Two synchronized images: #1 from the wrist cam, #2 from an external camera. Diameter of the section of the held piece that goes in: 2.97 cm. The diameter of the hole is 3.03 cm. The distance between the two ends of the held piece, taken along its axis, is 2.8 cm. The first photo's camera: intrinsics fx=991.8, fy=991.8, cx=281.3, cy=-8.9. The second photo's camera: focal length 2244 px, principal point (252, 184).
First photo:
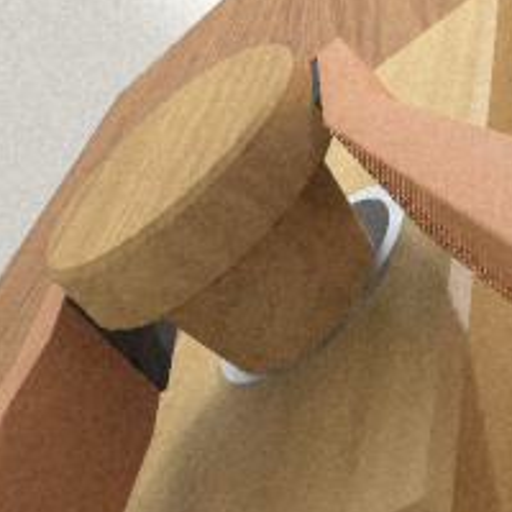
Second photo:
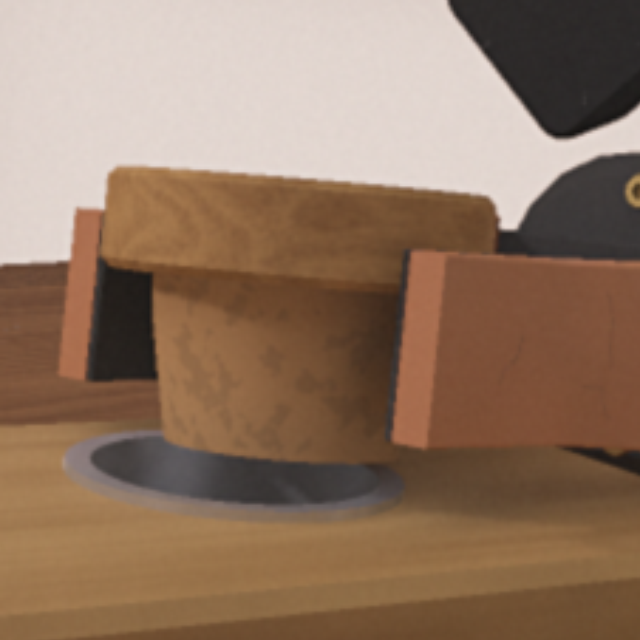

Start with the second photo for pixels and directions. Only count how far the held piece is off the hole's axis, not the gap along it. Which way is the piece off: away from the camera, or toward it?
away
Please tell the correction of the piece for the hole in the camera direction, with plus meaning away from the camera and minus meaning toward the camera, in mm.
-5.2 mm
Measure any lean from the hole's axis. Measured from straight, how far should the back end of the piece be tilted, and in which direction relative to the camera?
6°, toward the camera
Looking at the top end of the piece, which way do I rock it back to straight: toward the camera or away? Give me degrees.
Toward the camera, 6°
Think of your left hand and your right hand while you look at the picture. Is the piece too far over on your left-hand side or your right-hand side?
It's too far over on the right-hand side.
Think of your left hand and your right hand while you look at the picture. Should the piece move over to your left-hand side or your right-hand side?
It should move over to the left-hand side.
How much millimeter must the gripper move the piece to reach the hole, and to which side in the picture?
4.6 mm to the left
